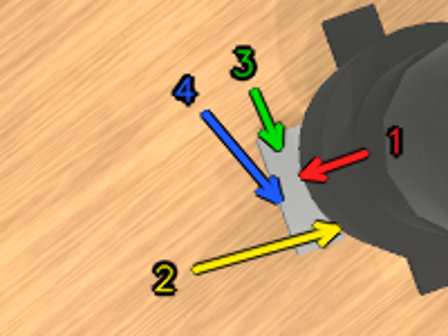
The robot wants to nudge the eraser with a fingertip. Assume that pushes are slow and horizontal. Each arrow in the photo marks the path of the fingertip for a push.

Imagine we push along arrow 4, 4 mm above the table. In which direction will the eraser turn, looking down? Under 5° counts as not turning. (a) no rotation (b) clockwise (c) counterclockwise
a
